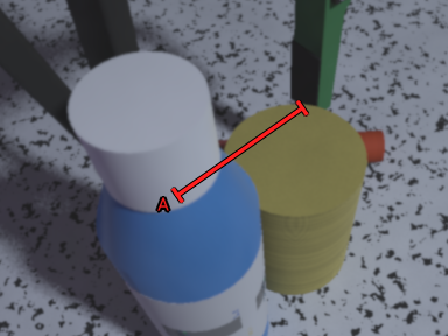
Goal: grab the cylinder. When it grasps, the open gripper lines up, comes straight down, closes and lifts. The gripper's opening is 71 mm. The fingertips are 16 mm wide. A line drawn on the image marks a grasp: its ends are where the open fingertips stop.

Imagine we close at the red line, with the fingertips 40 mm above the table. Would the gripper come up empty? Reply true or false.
true
